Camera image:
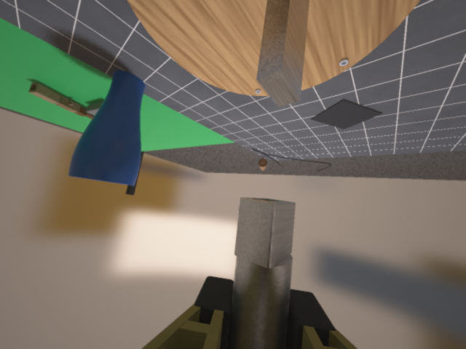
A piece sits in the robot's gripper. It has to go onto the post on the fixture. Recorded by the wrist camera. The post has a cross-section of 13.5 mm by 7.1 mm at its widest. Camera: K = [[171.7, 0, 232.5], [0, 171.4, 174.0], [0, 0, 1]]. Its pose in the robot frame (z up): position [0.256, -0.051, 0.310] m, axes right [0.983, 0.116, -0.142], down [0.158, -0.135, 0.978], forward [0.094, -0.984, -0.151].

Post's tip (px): [279, 94]

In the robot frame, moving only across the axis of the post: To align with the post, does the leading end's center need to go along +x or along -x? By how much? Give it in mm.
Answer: 3.9 mm -x

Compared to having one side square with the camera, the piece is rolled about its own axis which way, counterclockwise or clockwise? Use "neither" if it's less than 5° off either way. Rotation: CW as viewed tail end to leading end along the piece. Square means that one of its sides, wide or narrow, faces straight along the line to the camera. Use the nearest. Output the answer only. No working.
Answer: Counterclockwise

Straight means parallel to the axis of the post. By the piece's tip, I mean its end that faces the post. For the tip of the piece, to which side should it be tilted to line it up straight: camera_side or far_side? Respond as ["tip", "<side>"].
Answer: ["tip", "far_side"]

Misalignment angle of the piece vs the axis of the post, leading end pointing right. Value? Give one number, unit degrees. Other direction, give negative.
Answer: -1

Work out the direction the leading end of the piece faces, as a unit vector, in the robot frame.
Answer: [-0.04, 0.07, -1.00]

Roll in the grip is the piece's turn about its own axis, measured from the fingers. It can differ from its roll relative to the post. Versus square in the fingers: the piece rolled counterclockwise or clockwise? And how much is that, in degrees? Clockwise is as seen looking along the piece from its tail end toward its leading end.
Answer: 32° counterclockwise
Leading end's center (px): [269, 199]

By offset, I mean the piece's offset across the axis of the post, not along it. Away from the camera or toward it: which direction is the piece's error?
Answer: Away from the camera.

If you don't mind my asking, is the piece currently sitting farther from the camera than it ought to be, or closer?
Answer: farther

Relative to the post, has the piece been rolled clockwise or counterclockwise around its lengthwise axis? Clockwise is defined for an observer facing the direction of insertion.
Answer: Clockwise
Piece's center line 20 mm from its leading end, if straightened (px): [262, 267]
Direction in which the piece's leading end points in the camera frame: [0.11, -0.99, 0.08]

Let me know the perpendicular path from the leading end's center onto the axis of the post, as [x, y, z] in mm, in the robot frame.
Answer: [-3.9, 9.9, 0.0]
